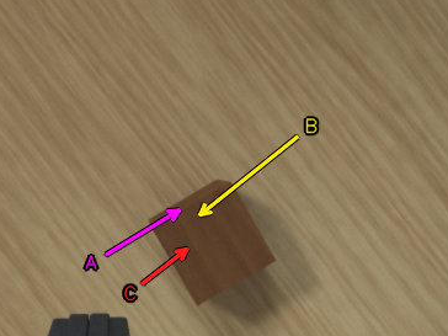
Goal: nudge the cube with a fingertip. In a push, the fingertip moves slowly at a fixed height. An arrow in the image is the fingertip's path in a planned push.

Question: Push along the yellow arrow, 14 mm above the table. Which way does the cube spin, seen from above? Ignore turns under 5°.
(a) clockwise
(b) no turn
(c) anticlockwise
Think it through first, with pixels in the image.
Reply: The push goes from (297, 137) to (200, 214).
In the image, it goes mostly left.
The center of mass is at (207, 238).
The push's line passes above the center of mass.
Pushing left, above the center of mass, turns it counterclockwise.
Answer: c
